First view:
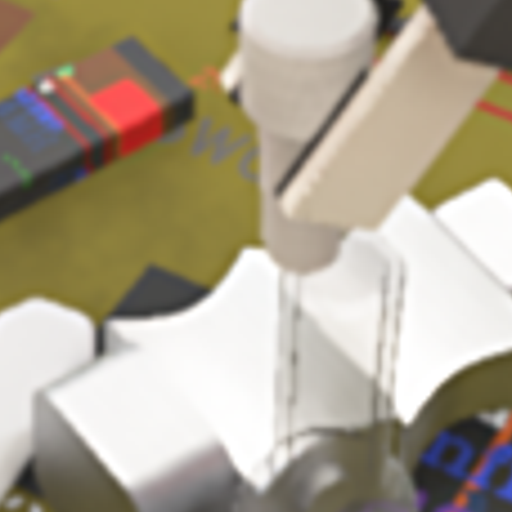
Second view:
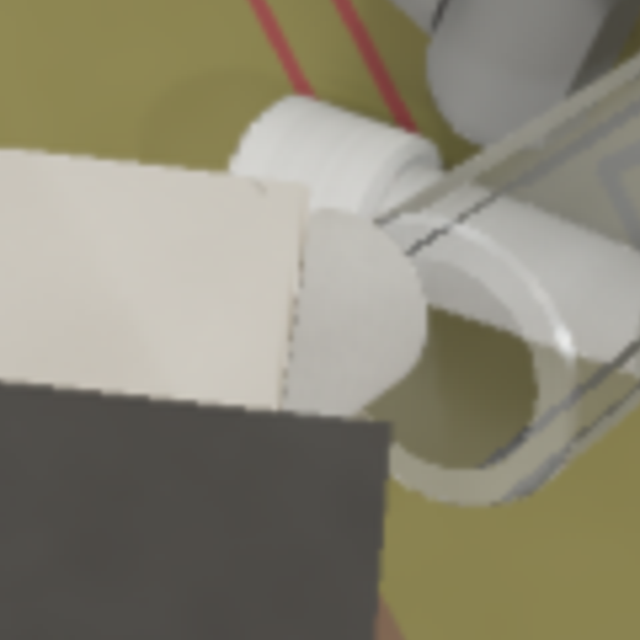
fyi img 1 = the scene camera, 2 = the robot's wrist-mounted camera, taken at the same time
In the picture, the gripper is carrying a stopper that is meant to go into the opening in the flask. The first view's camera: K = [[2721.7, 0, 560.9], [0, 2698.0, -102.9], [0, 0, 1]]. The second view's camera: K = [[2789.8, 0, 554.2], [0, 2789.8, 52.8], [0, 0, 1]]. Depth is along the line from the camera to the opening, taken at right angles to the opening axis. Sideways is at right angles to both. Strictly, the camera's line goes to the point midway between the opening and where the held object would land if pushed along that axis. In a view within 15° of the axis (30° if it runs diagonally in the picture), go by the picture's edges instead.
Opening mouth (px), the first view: (343, 268)
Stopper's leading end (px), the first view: (302, 247)
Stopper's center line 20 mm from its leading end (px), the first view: (305, 139)
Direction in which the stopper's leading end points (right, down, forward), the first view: [-0.08, 0.77, 0.63]
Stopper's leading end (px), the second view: (345, 299)
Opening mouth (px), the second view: (438, 365)
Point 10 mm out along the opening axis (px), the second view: (333, 441)
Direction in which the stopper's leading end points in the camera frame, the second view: [0.50, -0.27, 0.82]
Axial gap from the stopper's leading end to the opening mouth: 0.003 m
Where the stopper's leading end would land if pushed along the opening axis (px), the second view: (371, 282)
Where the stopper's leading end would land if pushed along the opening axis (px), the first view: (301, 259)

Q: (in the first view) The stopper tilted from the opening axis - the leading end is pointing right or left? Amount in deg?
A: 1° right

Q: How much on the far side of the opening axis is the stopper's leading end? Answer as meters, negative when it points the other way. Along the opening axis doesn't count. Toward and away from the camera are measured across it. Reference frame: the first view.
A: 0.001

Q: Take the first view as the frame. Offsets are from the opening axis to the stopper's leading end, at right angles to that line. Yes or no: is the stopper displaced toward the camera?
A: No

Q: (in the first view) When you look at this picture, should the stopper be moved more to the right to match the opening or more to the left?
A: right

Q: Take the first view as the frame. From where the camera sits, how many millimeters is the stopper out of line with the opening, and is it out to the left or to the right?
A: 6 mm, to the left

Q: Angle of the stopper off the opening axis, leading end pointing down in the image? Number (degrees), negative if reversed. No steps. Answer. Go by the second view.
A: 1

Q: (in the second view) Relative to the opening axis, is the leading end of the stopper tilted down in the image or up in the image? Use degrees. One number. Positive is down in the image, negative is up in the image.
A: 1

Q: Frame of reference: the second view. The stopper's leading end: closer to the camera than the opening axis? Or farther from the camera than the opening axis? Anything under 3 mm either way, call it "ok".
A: ok
